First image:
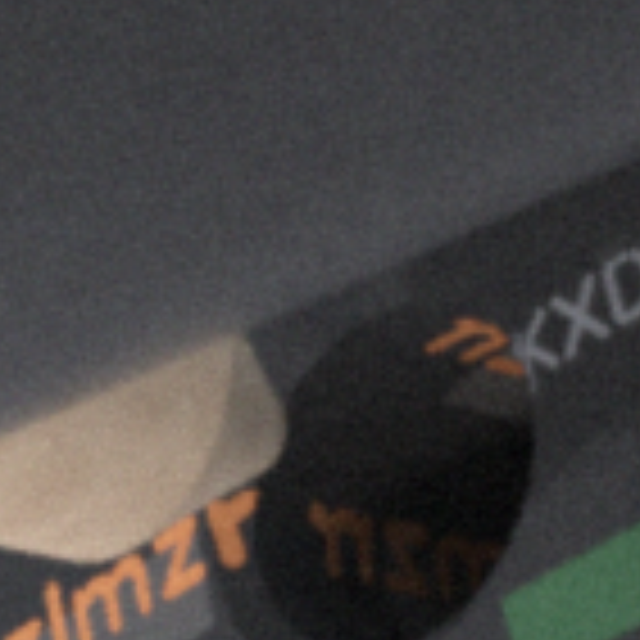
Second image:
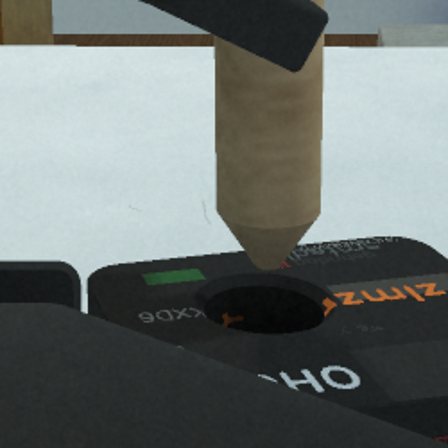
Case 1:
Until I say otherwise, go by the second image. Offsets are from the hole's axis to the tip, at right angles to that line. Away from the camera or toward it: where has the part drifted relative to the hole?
Toward it
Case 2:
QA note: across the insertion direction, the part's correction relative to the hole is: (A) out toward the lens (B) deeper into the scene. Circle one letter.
B
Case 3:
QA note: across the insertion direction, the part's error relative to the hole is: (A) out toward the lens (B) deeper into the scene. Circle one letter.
A
